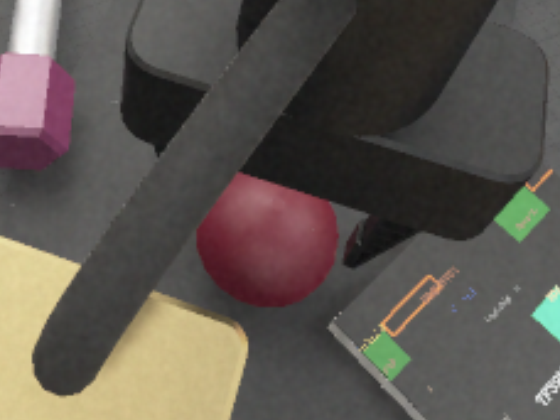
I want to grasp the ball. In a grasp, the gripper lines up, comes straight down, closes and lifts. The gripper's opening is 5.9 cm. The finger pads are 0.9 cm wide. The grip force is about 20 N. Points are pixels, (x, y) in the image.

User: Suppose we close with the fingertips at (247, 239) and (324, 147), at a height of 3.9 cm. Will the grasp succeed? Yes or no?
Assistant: No
